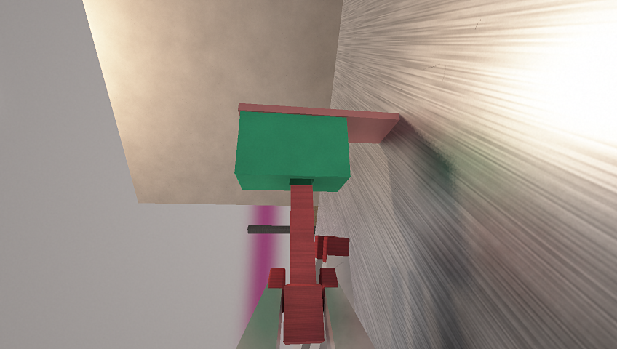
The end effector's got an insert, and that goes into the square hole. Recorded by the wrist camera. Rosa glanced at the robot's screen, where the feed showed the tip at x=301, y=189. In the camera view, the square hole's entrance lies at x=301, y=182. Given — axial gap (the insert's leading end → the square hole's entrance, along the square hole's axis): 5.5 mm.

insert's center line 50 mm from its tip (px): x=302, y=270
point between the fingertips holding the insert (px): x=302, y=279
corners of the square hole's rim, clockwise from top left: x=290, y=178, x=314, y=179, x=311, y=185, x=289, y=185
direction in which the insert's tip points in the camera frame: [-0.03, -0.88, 0.47]
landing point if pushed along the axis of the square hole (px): x=301, y=181
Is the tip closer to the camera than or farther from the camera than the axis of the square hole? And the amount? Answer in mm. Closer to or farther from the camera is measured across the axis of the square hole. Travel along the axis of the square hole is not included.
Can't tell exactly from this view: probably between 8.0 mm closer and 2.0 mm farther. A closer look or another angle would help.
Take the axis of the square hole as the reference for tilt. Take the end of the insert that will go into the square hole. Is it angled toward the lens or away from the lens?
Away from the lens
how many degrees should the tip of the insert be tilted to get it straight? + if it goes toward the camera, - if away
+9°
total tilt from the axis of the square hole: 9 degrees
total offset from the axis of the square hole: 1.9 mm
